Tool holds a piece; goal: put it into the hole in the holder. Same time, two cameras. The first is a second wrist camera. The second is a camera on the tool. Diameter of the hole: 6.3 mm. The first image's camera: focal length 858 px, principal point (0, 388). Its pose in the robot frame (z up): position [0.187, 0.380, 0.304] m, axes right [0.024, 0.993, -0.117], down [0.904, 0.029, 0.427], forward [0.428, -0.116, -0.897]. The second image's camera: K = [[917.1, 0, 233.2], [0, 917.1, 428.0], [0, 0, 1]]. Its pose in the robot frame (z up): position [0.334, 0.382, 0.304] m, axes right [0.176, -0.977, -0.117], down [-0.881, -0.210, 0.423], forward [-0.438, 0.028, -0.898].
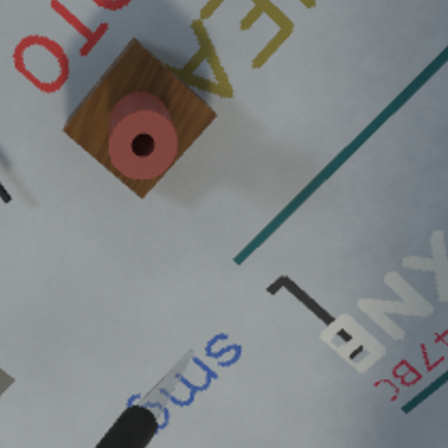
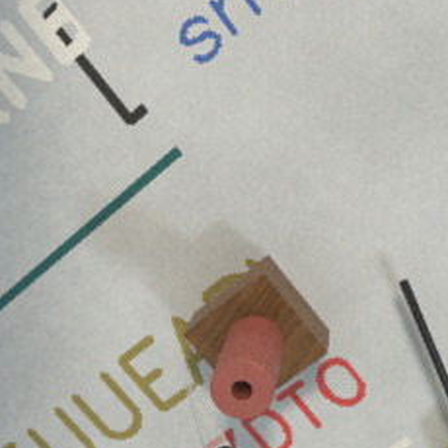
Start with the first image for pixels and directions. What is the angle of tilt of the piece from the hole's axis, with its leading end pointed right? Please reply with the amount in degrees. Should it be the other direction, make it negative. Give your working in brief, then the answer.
Leading end at (191, 351)
30 mm back along its center line: (146, 412)
If it were straight, that would be at (205, 416)
The difference has a component of 58.1 px left
At about 5.6 px/mm, that's 58.1 / 5.6 = 10.4 mm
Its rear end leans asin(10.4 / 30) = 20° that way, so its leading end points right
So: +20
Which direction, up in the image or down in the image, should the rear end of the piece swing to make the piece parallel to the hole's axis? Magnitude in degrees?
1 deg up
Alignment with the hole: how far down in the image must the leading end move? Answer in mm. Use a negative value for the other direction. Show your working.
Leading end at (191, 351), hole at (143, 145)
Gap along the axis ≈ 71.3 mm
Pushed straight in, it lands at (170, 254)
Its miss has a component of 108.6 px down in the image
Scale that way ≈ 3.59 px/mm
Offset = 108.6 / 3.59 = 30.3 mm
So: -30.3
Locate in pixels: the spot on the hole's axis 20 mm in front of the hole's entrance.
(145, 159)
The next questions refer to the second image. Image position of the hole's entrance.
(241, 390)
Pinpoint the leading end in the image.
(186, 381)
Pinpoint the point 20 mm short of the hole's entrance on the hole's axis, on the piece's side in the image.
(233, 419)
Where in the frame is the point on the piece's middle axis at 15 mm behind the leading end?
(200, 414)
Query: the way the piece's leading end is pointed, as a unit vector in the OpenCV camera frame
[-0.23, -0.45, 0.86]
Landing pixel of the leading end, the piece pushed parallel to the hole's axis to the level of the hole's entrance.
(228, 283)
